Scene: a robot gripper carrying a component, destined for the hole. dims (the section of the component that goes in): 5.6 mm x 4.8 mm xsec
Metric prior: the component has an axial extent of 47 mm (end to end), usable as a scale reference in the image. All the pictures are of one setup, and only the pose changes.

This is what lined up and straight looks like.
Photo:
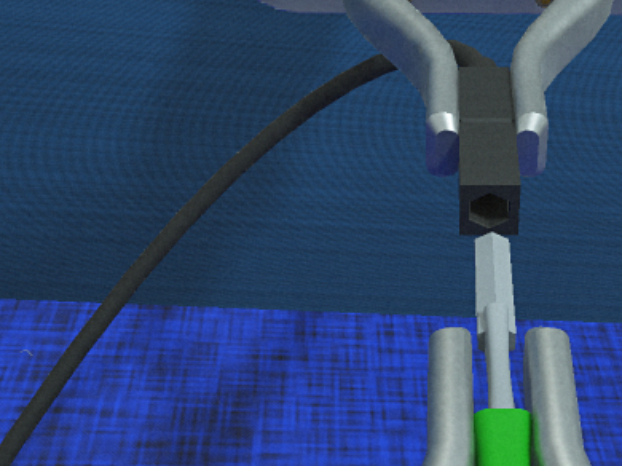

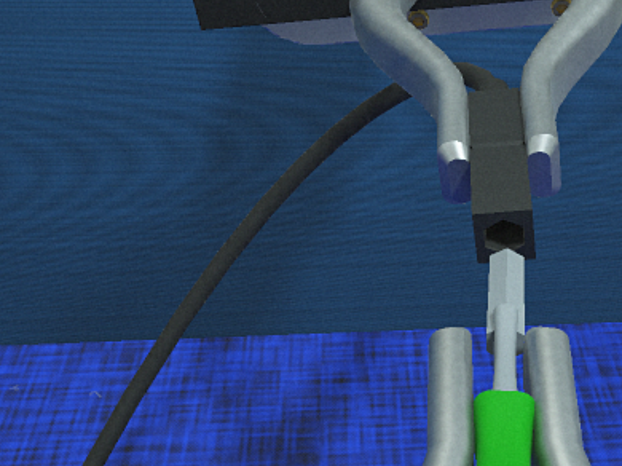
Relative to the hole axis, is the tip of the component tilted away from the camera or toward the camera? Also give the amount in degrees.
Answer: away, 9.4 degrees

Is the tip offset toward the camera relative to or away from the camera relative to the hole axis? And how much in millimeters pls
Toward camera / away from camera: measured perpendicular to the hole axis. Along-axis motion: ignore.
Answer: 0 mm

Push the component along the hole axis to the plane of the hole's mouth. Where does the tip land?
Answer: [504, 236]

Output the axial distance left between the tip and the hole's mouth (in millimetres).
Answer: 6 mm

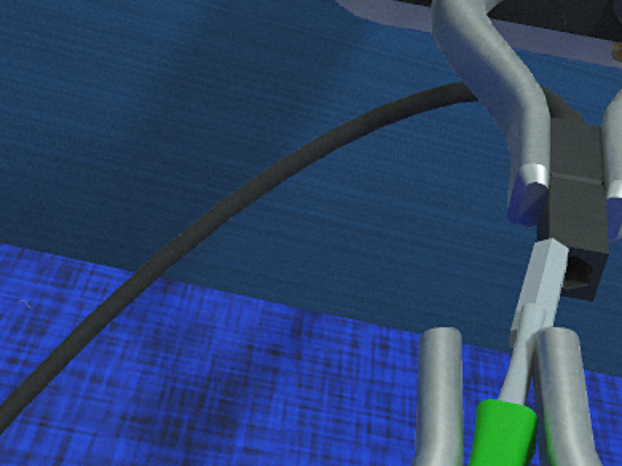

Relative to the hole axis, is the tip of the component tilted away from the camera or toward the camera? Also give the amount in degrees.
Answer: away, 1.9 degrees

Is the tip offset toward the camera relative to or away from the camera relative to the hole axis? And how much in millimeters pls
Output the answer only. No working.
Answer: toward, 6 mm

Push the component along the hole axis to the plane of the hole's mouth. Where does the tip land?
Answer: [551, 242]

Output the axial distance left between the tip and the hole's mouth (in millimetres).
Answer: 2 mm

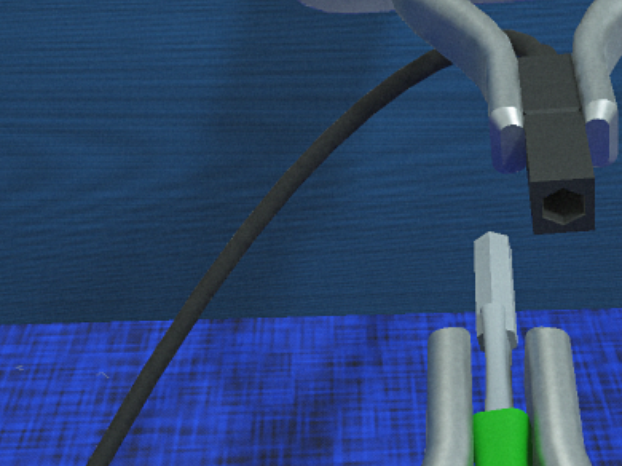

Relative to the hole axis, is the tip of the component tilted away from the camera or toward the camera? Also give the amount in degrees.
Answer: 0.0 degrees

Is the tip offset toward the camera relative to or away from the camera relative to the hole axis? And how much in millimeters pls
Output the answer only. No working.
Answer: away, 4 mm

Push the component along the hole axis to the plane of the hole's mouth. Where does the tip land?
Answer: [492, 236]

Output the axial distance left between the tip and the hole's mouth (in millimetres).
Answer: 2 mm

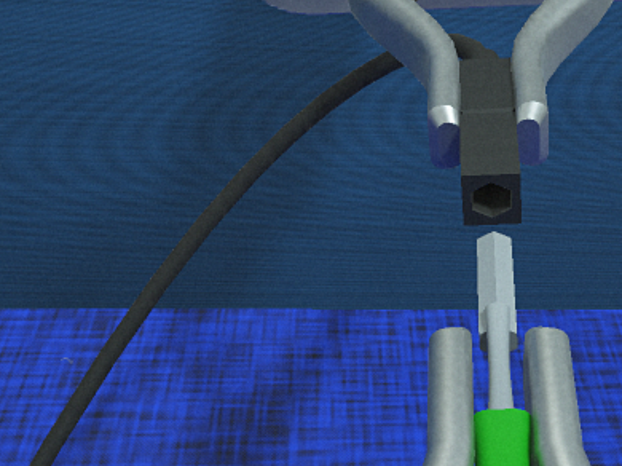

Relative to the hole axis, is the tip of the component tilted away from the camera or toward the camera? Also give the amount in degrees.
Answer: toward, 0.2 degrees

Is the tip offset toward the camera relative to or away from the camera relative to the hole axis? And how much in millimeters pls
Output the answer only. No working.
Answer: 0 mm

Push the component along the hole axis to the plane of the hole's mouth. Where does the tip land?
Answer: [492, 200]

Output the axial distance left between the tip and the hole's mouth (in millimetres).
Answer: 10 mm
